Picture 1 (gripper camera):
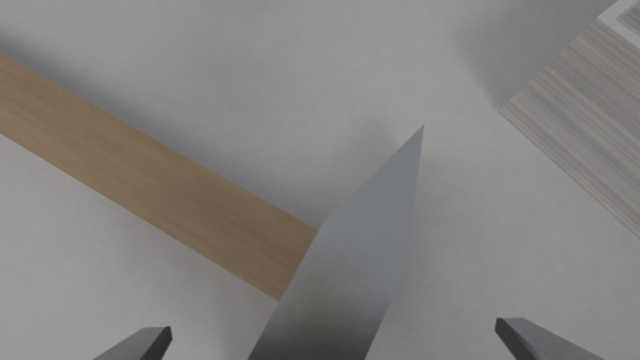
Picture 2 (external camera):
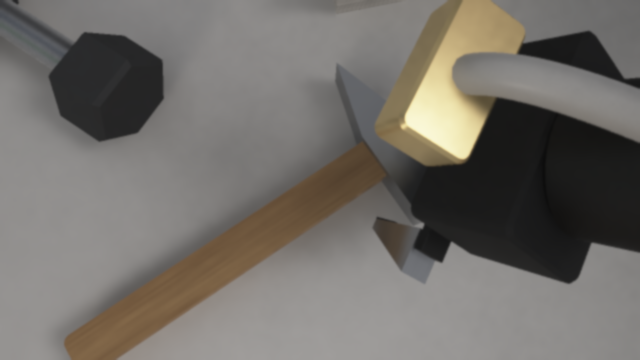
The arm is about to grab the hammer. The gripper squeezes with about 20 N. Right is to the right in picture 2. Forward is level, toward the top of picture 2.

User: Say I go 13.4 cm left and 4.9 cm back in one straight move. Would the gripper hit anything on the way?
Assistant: No.
